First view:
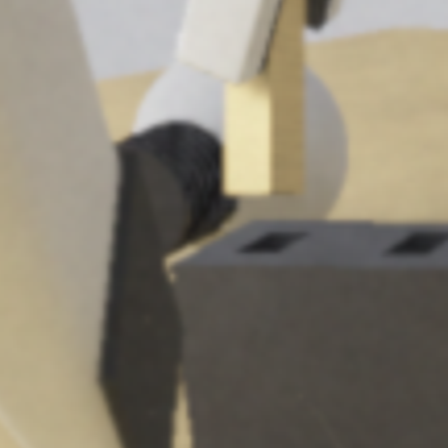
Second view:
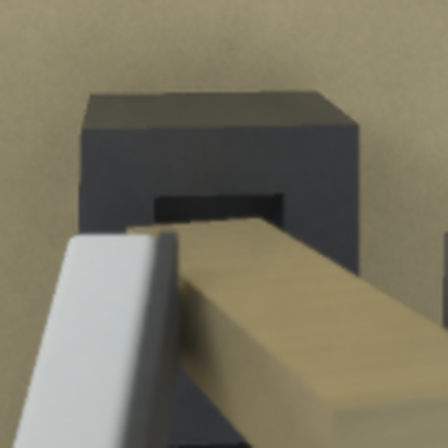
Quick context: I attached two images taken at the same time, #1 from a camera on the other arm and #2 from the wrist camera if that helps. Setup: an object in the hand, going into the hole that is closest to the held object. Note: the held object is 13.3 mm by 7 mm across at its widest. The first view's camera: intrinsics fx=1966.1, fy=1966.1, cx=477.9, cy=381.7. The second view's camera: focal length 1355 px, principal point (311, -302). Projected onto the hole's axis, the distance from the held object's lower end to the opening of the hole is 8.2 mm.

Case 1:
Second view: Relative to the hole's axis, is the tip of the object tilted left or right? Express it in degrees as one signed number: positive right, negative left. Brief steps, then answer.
Tip at (194, 260)
50 mm back along its center line: (407, 433)
If it were straight, that would be at (231, 446)
The difference has a component of 178.9 px right
At about 15.94 px/mm, that's 178.9 / 15.94 = 11.2 mm
Its tail end leans asin(11.2 / 50) = 13° that way, so its tip points left
Final answer: -13
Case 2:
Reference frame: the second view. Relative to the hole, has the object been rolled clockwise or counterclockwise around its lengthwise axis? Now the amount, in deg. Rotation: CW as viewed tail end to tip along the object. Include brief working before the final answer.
Across its tip, its midline runs from (193, 299) to (194, 222)
Matched to the hole, that would run from (193, 299) to (194, 222)
So it's rolled about 0°
Final answer: 0°
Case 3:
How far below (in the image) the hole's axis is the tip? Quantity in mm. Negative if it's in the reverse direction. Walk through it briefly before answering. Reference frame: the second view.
Tip at (194, 260), hole at (219, 232)
Gap along the axis ≈ 8.2 mm
Pushed straight in, it lands at (190, 242)
Its miss has a component of 9.9 px down in the image
Scale that way ≈ 10.21 px/mm
Offset = 9.9 / 10.21 = 1.0 mm
Final answer: 1.0
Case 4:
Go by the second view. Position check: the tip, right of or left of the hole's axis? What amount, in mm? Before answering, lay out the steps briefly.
Tip at (194, 260), hole at (219, 232)
Gap along the axis ≈ 8.2 mm
Pushed straight in, it lands at (190, 242)
Its miss has a component of 28.6 px left
Scale that way ≈ 9.69 px/mm
Offset = 28.6 / 9.69 = 3.0 mm
Final answer: Left, 3.0 mm
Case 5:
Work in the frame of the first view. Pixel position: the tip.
(266, 193)
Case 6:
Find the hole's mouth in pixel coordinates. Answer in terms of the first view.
(273, 242)
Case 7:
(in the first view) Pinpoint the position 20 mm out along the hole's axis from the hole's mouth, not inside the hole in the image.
(261, 112)
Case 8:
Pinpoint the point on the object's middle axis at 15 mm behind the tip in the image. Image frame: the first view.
(266, 93)
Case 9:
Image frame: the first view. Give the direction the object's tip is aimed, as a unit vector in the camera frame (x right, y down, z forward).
[-0.01, 1.00, 0.08]
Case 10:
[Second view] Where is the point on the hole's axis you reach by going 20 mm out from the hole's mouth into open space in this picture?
(233, 278)
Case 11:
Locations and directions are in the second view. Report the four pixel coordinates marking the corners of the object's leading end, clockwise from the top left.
(127, 227), (259, 218), (258, 293), (126, 305)
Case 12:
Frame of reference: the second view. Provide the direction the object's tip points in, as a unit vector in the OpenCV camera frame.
[-0.35, 0.16, 0.92]
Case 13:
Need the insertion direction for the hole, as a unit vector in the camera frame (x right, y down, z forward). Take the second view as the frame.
[-0.13, 0.18, 0.98]
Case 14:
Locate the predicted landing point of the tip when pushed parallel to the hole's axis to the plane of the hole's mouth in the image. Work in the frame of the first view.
(271, 246)
